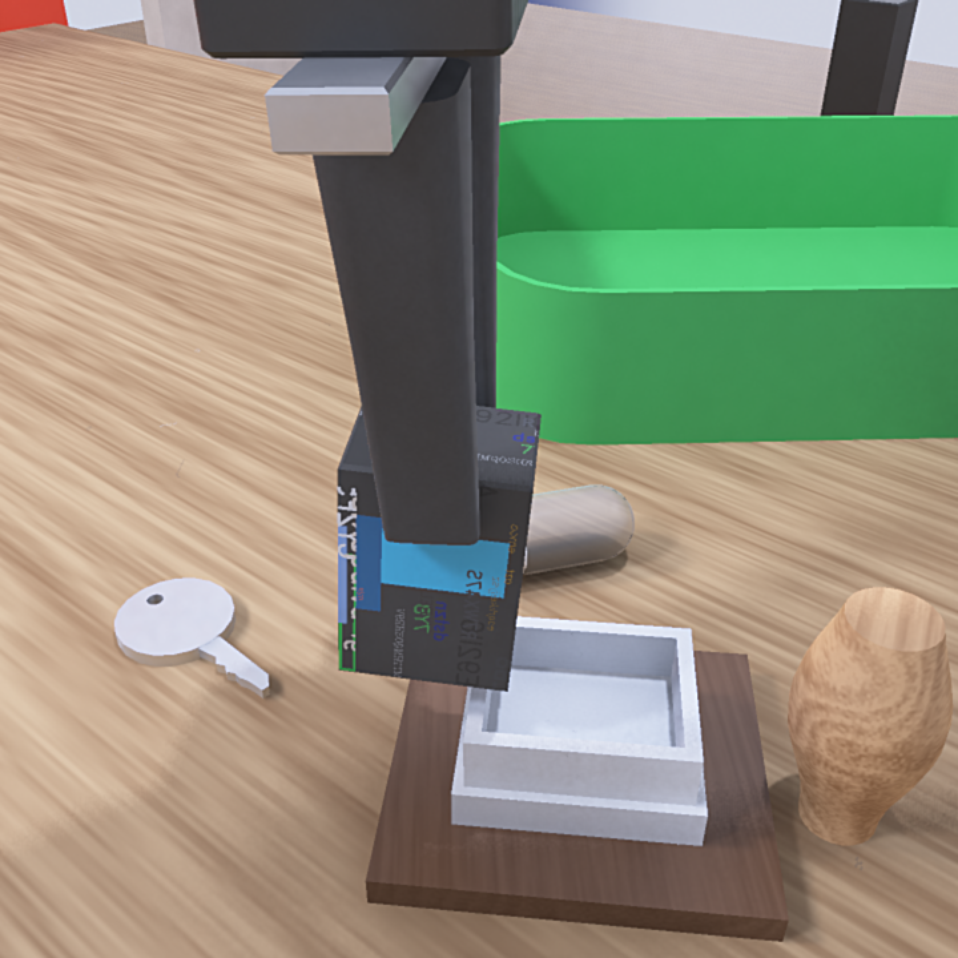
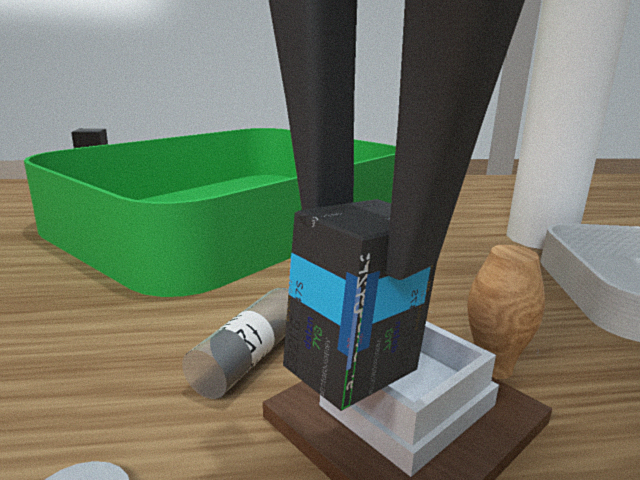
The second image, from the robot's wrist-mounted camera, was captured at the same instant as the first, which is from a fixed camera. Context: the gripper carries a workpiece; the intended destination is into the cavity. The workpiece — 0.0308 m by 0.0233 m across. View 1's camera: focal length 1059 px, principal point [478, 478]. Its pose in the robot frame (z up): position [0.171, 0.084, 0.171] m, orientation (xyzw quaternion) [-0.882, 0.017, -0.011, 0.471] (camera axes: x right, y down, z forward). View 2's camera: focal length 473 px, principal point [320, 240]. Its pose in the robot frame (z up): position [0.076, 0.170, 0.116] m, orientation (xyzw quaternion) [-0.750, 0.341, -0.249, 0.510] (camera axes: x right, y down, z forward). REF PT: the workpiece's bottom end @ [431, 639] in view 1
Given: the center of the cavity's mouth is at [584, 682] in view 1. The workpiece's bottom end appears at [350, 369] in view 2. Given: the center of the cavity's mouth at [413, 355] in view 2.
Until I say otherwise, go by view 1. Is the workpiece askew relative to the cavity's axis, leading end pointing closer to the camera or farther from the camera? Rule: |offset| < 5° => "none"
none

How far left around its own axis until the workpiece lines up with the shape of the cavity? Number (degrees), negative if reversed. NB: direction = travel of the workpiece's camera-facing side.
0

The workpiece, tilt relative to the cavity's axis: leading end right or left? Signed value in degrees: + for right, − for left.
-4

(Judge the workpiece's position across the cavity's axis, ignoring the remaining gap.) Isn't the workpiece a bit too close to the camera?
No

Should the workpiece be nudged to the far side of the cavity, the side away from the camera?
No

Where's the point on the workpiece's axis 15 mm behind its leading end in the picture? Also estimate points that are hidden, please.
[435, 578]

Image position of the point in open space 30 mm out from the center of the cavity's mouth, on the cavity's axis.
[594, 558]

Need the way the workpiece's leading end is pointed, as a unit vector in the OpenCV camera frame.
[-0.07, 0.81, 0.58]

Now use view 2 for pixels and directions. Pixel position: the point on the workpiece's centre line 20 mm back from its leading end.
[359, 306]

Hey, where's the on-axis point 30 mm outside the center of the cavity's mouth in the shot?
[423, 271]

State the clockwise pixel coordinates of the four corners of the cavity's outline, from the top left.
[342, 356], [412, 319], [482, 354], [414, 402]

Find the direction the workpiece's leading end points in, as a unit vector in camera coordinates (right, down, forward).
[-0.09, 0.94, 0.32]

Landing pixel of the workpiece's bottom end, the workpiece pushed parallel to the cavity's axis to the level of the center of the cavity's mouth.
[349, 392]

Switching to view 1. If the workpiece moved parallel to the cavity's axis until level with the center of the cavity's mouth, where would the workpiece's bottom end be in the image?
[432, 669]

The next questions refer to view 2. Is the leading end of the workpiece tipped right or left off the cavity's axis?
Left

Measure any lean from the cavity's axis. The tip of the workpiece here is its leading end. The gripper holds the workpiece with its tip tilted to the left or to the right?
The tip is tilted to the left.
